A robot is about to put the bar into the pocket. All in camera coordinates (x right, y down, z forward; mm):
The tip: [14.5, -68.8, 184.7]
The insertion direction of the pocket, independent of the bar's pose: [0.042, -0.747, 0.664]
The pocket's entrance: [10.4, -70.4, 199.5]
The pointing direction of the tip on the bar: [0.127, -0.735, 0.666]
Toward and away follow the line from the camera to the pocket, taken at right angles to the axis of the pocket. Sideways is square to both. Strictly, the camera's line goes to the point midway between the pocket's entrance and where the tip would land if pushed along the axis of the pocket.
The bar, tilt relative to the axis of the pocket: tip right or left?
right
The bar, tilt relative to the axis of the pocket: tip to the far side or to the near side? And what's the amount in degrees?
far side, 1 degree
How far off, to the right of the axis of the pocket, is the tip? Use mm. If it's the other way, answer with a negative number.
5.1
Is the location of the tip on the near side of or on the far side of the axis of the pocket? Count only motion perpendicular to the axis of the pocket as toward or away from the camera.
near side
